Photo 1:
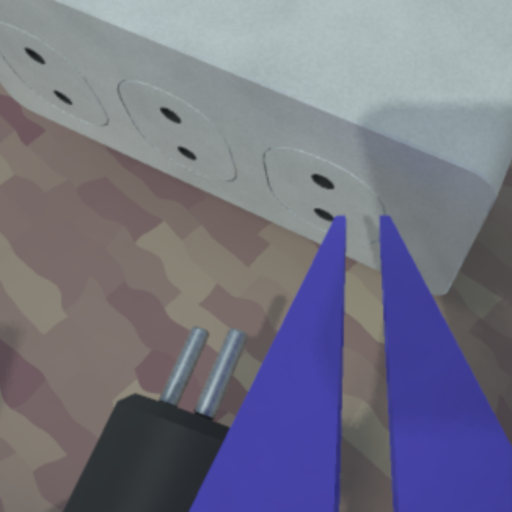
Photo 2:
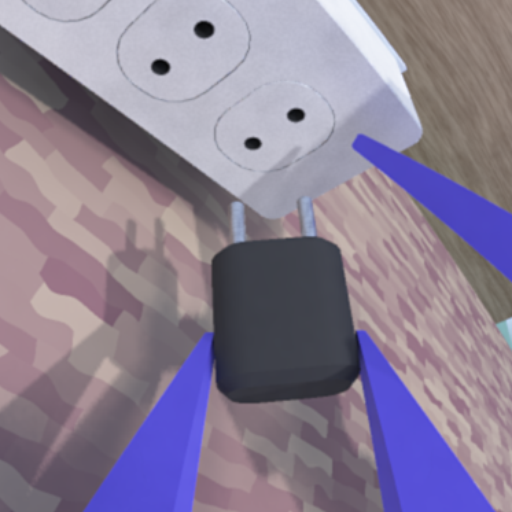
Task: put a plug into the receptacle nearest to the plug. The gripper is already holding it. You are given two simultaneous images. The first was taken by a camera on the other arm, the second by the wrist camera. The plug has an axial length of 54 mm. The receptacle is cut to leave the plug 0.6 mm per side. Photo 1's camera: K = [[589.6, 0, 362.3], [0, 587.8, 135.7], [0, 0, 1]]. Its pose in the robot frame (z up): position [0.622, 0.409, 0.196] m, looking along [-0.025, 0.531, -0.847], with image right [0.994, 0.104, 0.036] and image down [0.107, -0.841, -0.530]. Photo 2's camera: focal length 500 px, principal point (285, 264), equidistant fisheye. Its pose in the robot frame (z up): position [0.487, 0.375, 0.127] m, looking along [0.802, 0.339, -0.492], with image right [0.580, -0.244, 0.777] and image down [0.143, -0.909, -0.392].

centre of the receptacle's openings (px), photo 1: (323, 199)
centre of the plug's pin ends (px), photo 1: (219, 330)
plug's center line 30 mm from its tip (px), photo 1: (153, 481)
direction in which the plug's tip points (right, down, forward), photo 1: [0.31, -0.81, 0.49]
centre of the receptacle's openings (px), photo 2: (273, 129)
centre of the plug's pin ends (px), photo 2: (270, 202)
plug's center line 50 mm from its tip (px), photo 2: (288, 377)
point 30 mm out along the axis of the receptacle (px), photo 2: (276, 192)
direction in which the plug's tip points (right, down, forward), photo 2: [-0.10, -0.87, 0.48]
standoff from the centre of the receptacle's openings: 39.0 mm
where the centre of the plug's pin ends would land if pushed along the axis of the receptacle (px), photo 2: (267, 117)
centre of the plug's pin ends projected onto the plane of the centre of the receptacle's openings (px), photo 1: (303, 187)
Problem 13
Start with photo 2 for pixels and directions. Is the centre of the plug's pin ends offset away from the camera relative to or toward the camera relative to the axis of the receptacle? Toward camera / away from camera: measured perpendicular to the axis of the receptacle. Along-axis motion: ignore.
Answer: toward
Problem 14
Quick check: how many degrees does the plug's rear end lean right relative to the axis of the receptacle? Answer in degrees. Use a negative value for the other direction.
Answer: +3
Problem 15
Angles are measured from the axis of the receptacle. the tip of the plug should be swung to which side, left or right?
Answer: right
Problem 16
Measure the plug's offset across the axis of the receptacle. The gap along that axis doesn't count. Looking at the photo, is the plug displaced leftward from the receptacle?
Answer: Yes
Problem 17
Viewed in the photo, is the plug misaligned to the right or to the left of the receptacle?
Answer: Left
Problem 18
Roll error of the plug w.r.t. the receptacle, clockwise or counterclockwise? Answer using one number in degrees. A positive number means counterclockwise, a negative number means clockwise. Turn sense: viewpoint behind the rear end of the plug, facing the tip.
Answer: -39
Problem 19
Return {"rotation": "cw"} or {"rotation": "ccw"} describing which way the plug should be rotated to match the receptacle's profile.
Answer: {"rotation": "ccw"}
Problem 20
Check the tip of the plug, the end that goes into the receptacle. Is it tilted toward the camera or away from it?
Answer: Toward the camera
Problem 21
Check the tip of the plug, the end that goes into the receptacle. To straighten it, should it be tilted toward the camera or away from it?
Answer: Away from it
